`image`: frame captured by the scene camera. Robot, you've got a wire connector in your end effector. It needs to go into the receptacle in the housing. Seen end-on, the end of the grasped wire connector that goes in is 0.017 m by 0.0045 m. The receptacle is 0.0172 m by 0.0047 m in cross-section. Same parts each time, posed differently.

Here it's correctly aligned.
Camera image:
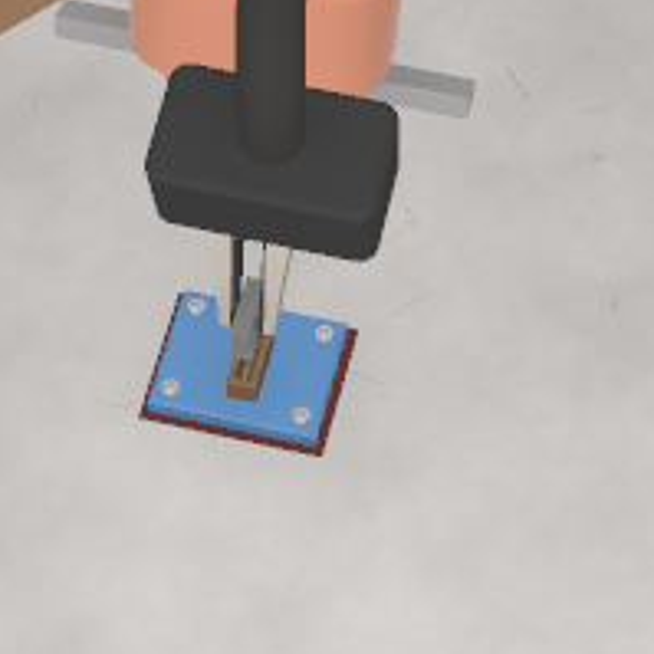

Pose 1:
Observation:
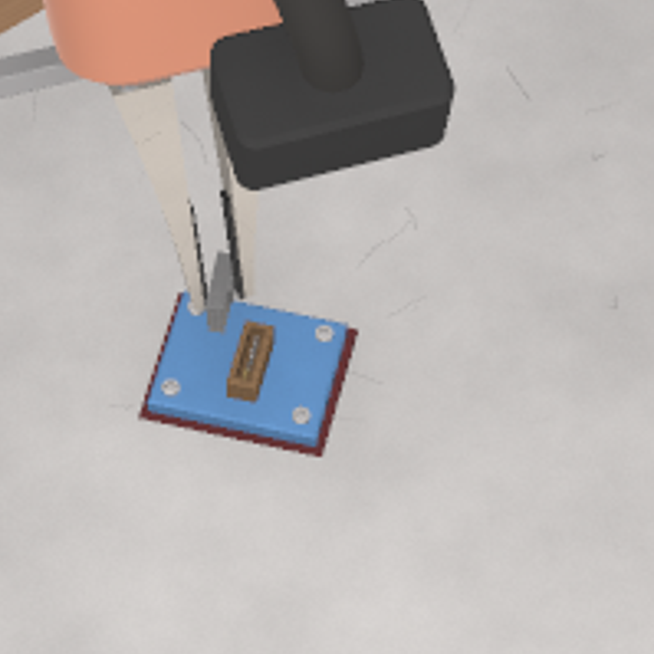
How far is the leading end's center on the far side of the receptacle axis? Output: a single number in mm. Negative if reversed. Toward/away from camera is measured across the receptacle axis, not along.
14.4
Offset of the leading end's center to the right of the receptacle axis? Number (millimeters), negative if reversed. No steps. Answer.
-6.9
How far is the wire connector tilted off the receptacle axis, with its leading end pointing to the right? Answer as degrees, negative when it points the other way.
0.0
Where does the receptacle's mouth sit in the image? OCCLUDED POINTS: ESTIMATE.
x=250, y=353
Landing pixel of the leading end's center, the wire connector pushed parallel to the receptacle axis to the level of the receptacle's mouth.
x=222, y=311

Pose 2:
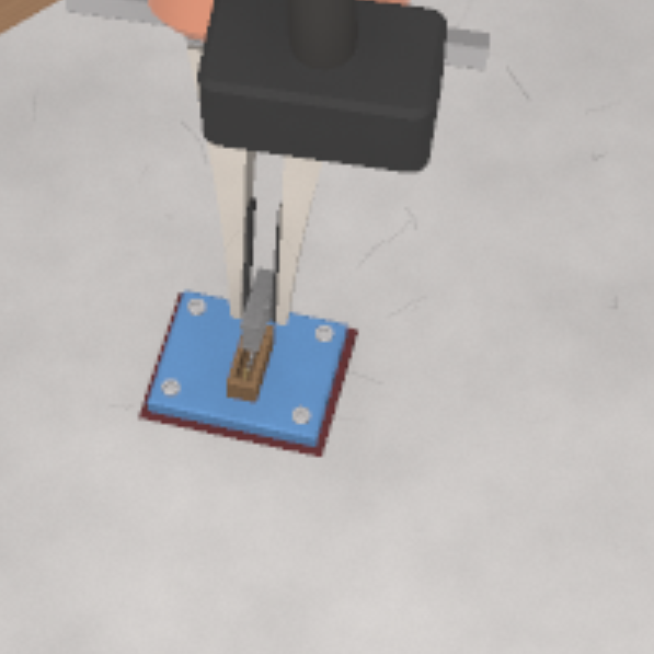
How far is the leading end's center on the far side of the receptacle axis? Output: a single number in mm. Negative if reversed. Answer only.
-1.1
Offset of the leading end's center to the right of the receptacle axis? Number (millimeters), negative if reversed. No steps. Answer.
2.6
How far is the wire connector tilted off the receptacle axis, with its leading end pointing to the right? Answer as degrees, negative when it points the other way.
-1.7
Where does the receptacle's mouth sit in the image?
x=250, y=353
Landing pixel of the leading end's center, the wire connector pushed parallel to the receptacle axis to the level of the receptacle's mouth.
x=260, y=356

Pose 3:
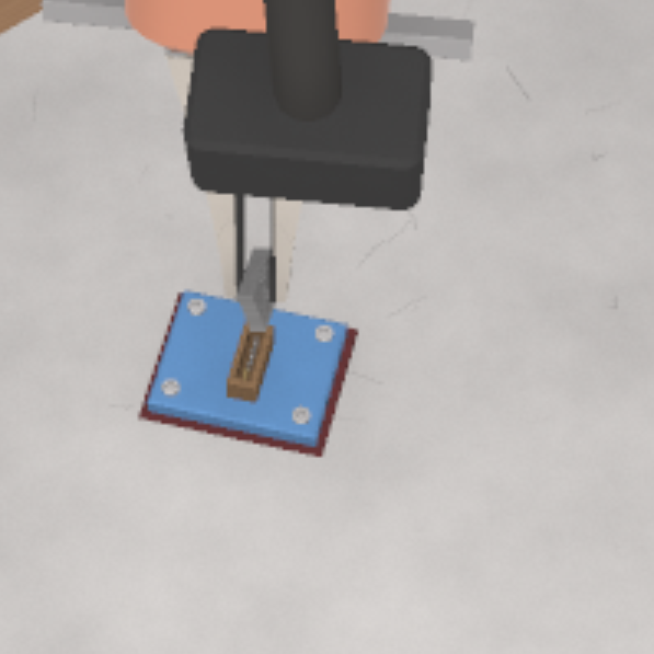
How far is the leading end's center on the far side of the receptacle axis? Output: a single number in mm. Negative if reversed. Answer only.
2.5
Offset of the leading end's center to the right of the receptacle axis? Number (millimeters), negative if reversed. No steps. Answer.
5.1
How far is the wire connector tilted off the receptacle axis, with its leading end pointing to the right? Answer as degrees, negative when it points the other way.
12.7
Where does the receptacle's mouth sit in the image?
x=250, y=353
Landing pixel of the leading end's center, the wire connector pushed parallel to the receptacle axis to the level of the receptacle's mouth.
x=268, y=345
